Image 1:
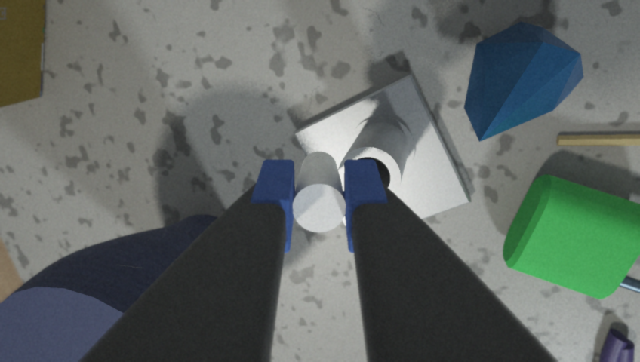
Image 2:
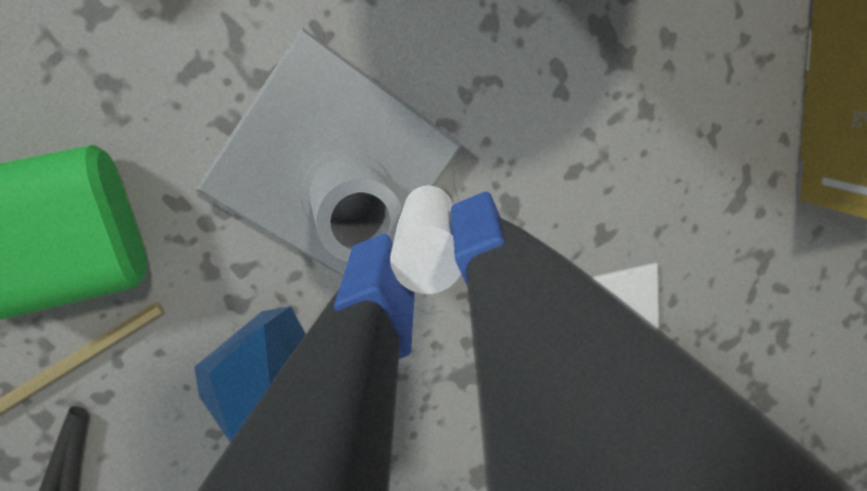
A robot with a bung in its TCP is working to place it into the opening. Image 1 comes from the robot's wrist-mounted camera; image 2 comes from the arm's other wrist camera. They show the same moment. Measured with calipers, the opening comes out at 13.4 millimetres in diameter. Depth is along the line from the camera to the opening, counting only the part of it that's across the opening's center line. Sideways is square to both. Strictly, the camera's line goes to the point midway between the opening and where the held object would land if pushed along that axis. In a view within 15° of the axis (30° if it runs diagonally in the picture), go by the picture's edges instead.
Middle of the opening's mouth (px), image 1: (368, 177)
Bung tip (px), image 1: (319, 167)
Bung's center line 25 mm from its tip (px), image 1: (319, 203)
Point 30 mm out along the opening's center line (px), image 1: (349, 221)
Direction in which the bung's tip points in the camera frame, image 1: [0.00, -0.38, 0.92]
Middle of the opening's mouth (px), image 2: (360, 221)
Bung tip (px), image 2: (428, 208)
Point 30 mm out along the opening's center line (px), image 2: (382, 263)
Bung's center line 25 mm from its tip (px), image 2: (427, 254)
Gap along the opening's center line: 4.0 mm
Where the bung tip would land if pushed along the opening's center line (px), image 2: (424, 204)
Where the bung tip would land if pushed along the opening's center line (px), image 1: (322, 163)
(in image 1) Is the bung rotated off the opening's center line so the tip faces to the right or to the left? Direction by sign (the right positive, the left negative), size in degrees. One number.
-13
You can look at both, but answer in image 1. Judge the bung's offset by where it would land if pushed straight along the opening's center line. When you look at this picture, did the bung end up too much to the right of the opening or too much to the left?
left
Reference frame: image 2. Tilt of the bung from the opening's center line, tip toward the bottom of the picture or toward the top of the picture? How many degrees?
Up, 6°
